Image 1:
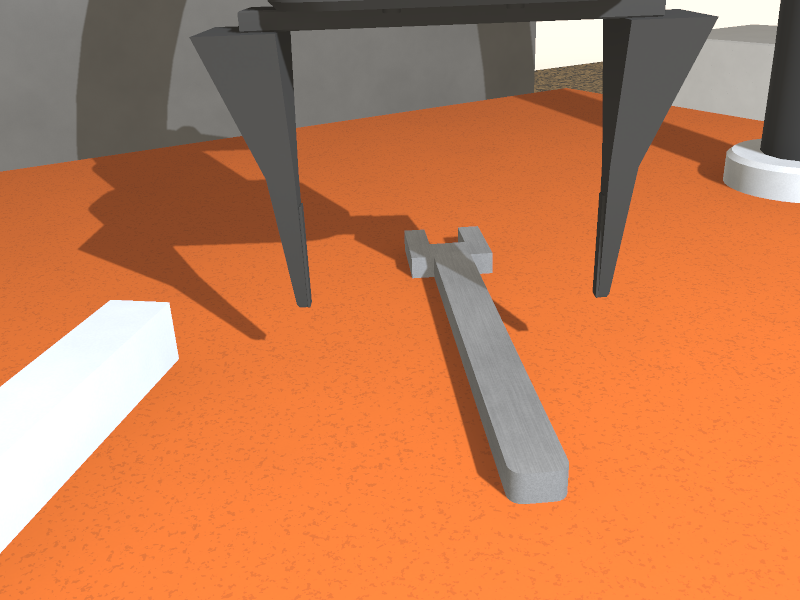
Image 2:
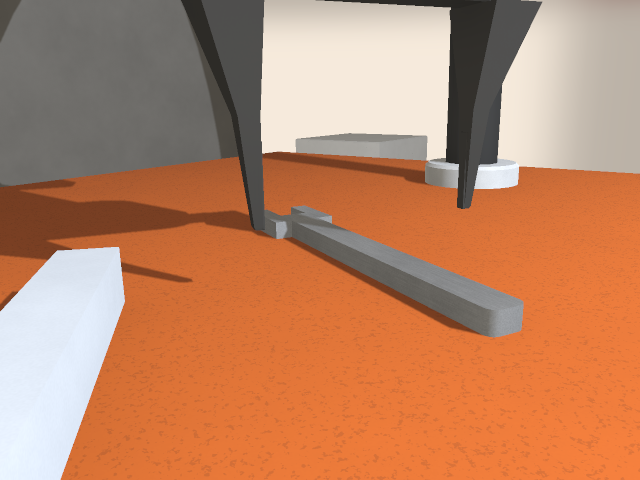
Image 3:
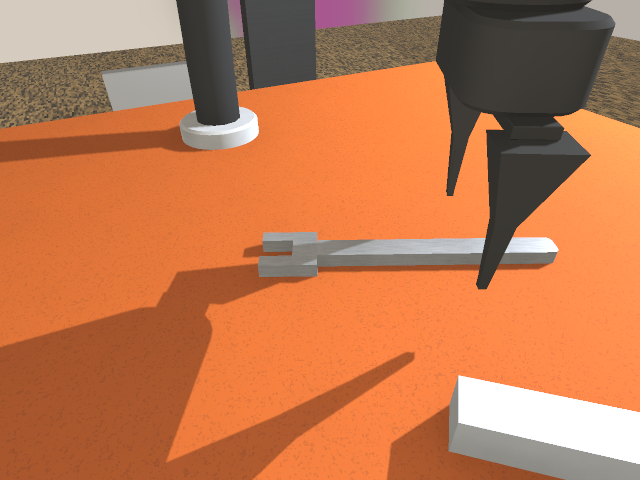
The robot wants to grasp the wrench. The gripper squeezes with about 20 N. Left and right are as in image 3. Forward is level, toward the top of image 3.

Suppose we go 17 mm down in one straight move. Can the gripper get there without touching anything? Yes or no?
Yes
